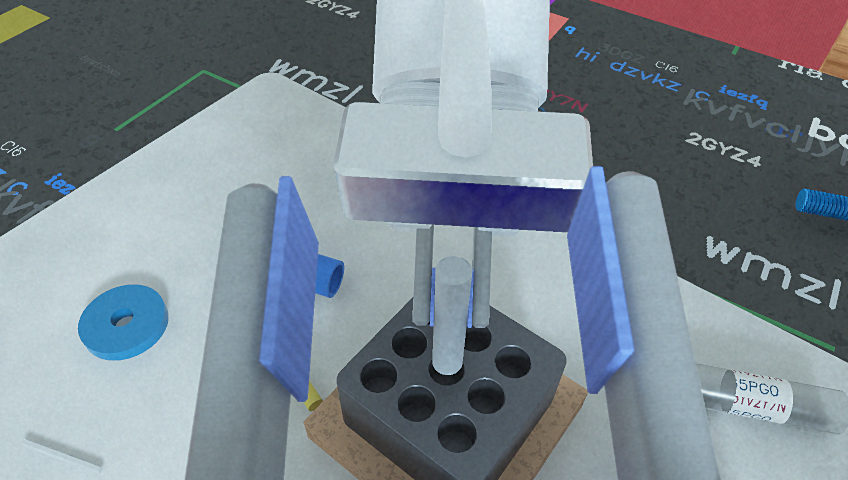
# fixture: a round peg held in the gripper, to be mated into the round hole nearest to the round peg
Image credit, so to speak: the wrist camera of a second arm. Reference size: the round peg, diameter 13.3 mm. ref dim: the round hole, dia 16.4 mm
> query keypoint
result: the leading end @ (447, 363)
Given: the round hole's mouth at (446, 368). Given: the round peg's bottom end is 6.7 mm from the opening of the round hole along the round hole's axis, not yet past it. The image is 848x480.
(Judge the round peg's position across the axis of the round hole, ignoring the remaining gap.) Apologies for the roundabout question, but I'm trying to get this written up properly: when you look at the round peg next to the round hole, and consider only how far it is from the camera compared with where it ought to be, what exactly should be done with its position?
Move it farther from the camera

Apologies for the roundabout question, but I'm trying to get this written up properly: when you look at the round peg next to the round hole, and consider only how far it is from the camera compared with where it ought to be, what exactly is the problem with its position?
It's too close to the camera

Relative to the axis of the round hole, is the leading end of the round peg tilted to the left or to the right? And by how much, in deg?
0°

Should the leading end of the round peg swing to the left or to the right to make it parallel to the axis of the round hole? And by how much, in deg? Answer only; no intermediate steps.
0°

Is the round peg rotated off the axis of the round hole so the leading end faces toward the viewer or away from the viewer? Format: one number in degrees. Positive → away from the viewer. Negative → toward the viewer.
0
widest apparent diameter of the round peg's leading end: 23 px
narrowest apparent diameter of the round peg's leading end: 20 px
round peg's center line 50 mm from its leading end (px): (452, 296)
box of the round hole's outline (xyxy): [428, 352, 464, 384]
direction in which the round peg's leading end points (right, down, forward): [-0.02, 0.66, 0.75]
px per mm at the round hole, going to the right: 2.2
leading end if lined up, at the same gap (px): (447, 360)
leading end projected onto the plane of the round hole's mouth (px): (446, 370)
